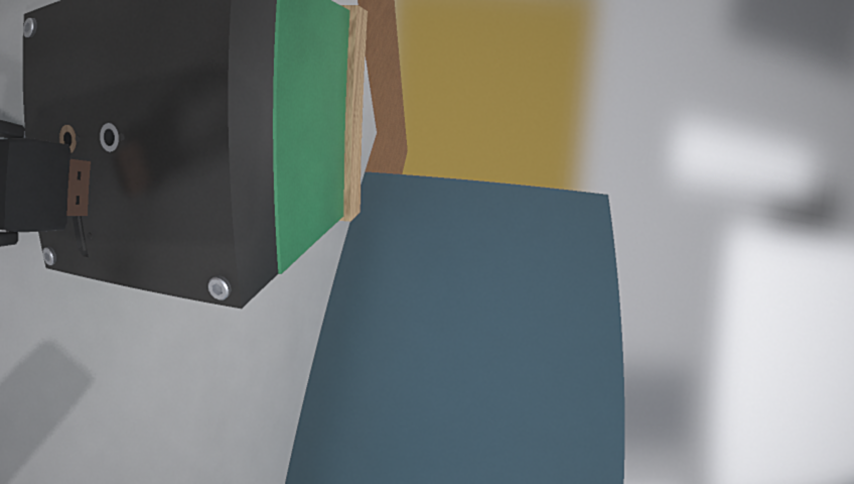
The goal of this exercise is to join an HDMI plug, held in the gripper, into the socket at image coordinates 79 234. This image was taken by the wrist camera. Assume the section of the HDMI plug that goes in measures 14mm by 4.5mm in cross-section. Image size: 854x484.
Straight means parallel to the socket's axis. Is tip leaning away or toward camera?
away

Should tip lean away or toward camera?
toward

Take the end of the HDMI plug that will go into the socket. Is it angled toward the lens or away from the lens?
Away from the lens

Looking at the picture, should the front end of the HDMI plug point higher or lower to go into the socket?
higher

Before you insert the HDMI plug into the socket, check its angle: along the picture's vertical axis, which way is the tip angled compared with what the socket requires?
Down

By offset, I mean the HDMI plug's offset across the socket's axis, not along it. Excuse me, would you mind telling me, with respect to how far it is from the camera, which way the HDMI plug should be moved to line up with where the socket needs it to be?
Farther from the camera

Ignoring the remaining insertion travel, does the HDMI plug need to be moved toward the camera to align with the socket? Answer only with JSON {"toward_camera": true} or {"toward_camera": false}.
{"toward_camera": false}

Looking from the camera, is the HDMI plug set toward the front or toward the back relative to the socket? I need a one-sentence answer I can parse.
It is set toward the front.

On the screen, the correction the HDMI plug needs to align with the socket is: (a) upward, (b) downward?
(b) downward

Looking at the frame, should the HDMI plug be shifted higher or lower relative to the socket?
Lower

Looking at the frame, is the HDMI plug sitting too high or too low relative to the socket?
Too high
